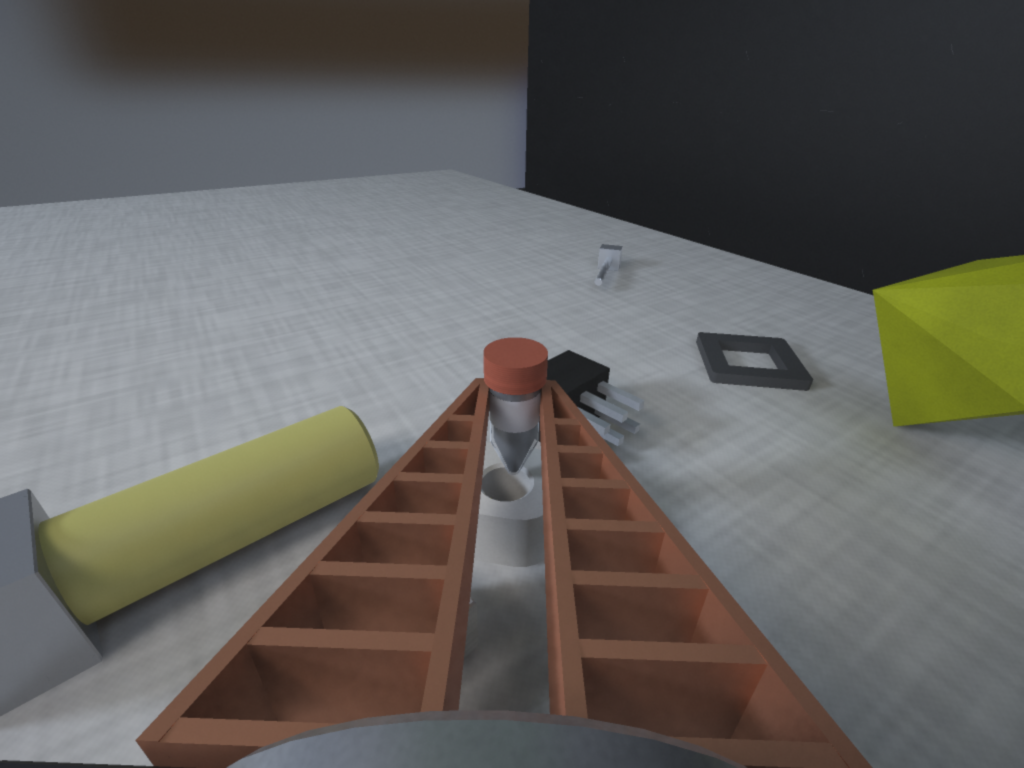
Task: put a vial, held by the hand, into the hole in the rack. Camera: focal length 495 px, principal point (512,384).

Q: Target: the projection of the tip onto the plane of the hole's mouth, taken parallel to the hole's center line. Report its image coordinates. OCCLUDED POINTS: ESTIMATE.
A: (513,475)
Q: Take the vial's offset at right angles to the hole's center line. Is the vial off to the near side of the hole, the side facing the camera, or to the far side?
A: far
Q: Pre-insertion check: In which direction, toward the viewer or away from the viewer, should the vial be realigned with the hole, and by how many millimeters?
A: Toward the viewer, 2.7 mm
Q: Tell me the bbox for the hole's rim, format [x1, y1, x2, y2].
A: [481, 464, 530, 499]
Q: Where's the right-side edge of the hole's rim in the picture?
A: (530,481)
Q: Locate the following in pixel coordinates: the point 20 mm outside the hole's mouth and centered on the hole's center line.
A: (506,432)
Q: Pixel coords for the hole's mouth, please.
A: (505,481)
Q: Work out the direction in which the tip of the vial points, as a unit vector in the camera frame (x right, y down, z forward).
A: [-0.01, 0.85, 0.53]
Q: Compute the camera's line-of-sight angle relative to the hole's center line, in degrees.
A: 47°
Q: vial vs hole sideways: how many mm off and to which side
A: 2.5 mm, right
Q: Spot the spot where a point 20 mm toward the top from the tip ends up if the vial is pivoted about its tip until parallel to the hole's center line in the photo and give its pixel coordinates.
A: (514,421)
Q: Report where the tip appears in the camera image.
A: (513,471)
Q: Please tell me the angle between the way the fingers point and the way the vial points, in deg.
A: 88°
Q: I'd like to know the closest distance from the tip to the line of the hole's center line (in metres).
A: 0.0036 m
